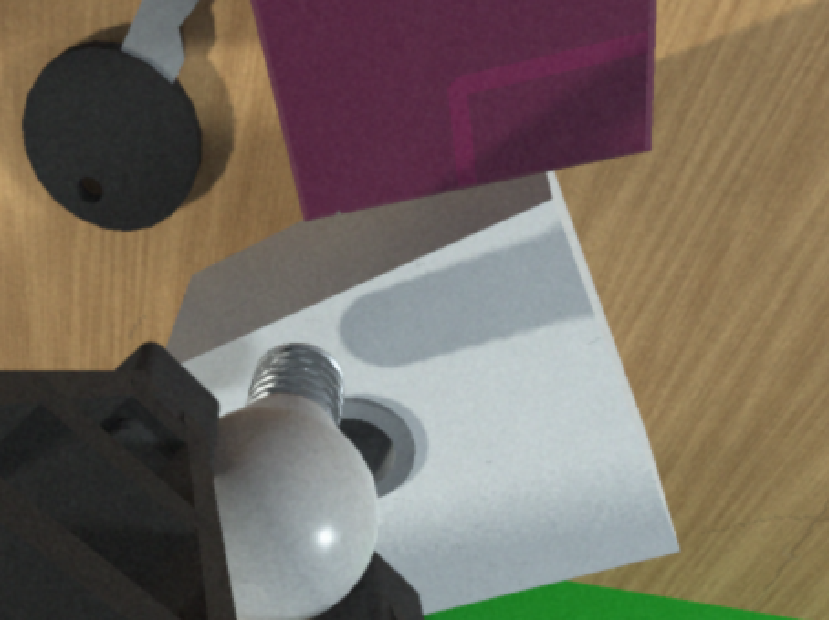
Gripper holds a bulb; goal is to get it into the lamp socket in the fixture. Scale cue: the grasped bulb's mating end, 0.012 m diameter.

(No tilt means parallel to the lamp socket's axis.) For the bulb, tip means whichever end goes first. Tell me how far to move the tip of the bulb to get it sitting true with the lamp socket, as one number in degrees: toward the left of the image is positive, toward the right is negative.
2°
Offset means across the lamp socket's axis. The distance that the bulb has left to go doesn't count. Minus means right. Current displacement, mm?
7.7 mm
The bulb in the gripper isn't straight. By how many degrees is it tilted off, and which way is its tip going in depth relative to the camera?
2°, tip away from the camera
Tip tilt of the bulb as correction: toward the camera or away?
As correction, the tip should be tilted 2° toward the camera.
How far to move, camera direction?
15.6 mm away from the camera.
